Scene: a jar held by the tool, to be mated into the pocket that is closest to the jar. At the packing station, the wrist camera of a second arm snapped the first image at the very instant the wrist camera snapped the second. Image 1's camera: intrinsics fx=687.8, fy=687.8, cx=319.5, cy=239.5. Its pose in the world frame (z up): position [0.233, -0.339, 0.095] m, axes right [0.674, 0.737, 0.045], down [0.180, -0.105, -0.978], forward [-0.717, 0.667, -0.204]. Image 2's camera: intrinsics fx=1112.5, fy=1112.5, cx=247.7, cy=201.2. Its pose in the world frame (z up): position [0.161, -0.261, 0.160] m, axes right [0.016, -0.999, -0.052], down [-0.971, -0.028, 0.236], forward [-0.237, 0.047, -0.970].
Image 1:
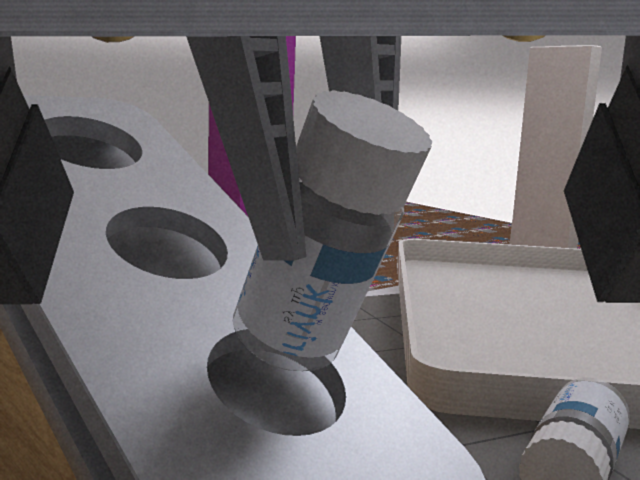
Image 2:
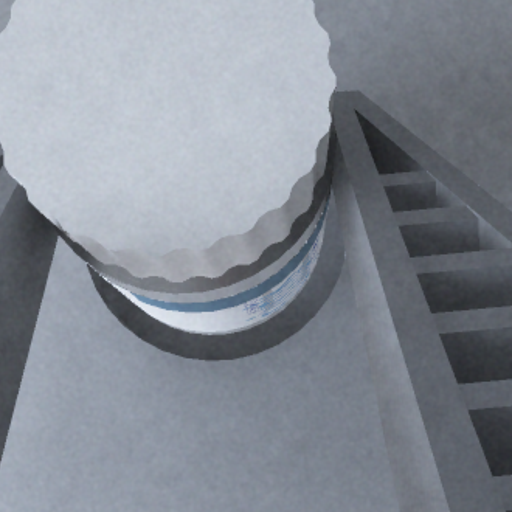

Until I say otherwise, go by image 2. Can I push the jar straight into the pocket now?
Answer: Yes. It's lined up and straight, so push it straight in.
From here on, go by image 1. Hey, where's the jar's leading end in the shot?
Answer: (284, 337)
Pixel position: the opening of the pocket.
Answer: (278, 377)
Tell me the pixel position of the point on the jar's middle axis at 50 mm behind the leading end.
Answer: (373, 120)
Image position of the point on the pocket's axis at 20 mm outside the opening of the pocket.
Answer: (308, 306)
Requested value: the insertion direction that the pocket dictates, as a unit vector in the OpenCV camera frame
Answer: [-0.33, 0.81, 0.49]
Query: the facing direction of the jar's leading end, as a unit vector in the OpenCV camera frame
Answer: [-0.33, 0.81, 0.49]
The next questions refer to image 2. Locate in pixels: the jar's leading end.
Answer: (215, 228)
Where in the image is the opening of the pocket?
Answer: (215, 226)
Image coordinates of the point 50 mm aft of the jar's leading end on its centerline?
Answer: (160, 83)
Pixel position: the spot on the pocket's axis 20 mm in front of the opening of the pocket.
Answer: (200, 188)
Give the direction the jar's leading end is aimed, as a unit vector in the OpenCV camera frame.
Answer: [0.04, 0.20, 0.98]
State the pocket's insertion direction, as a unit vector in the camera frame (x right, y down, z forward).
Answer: [0.04, 0.20, 0.98]
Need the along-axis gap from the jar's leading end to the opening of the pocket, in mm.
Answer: 10 mm
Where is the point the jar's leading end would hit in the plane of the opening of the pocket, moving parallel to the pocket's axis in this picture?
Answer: (221, 244)
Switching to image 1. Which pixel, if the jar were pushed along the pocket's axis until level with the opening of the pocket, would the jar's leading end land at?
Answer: (269, 372)
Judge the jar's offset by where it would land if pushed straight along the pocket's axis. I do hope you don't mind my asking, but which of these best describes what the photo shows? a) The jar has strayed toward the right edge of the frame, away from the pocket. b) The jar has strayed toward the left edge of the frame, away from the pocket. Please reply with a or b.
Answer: b
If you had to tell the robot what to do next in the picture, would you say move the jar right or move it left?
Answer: I'd say move it right.
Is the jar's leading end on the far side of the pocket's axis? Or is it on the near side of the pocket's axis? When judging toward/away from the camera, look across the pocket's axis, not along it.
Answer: Far side
